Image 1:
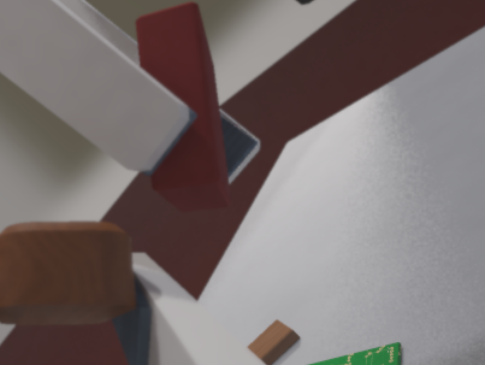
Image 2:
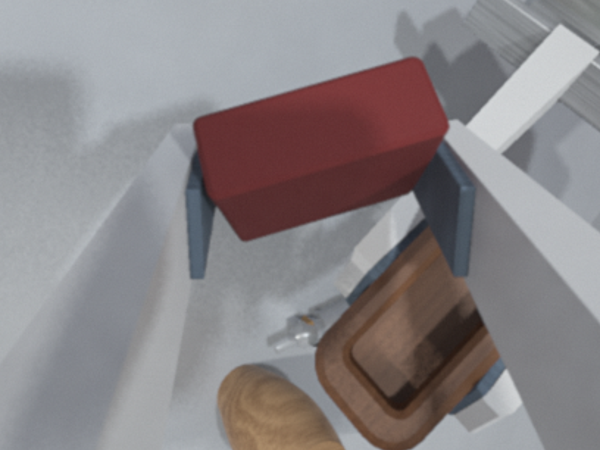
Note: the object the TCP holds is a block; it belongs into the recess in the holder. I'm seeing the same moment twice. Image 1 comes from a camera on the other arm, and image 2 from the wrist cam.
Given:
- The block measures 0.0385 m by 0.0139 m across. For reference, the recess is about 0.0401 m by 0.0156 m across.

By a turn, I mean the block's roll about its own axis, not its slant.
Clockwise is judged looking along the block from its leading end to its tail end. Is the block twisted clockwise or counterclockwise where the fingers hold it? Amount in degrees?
15 degrees clockwise

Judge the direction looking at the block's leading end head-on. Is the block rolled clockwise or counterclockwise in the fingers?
clockwise

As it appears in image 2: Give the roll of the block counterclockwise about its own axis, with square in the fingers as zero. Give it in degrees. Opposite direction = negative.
+15

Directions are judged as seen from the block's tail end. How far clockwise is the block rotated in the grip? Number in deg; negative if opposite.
-15
